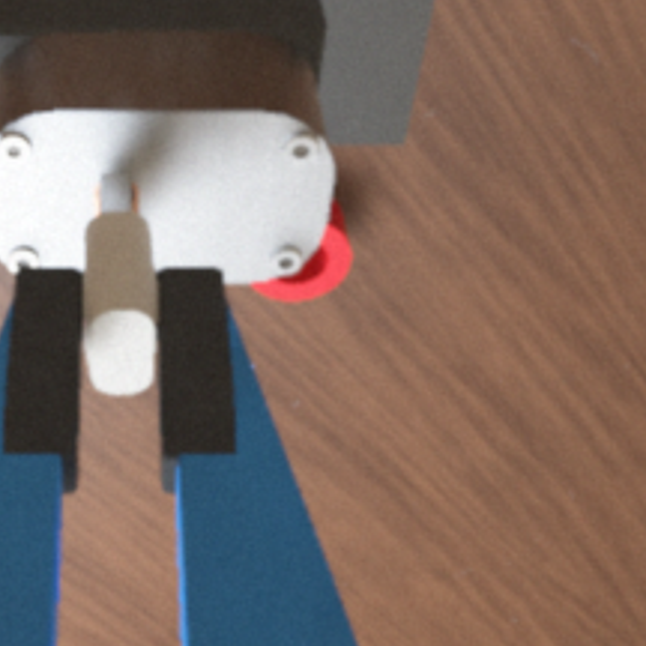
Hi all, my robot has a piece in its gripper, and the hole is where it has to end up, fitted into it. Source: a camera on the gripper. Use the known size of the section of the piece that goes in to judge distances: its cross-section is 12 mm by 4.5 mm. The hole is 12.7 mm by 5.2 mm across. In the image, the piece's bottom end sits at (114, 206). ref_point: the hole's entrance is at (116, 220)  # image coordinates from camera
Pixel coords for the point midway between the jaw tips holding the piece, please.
(119, 285)
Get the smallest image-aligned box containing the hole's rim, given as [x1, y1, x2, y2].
[97, 185, 133, 252]
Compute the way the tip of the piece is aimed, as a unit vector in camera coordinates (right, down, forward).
[-0.03, -0.67, 0.74]
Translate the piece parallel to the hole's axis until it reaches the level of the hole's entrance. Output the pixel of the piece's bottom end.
(114, 204)
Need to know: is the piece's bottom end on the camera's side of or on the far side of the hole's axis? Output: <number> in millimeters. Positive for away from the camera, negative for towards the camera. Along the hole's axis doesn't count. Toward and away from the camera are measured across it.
-2.9
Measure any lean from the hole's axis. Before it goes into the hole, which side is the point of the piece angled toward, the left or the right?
It's angled toward the left.
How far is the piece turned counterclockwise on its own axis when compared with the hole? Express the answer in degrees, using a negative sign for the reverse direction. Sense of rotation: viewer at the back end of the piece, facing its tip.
-0.1
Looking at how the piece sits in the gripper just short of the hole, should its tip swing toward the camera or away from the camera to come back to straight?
Its tip should swing 2.0° toward the camera.
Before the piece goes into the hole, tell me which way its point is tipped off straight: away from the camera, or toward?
Away
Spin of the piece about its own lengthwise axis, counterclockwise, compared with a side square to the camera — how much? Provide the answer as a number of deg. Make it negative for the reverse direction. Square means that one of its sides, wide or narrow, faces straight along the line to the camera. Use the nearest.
-2.1
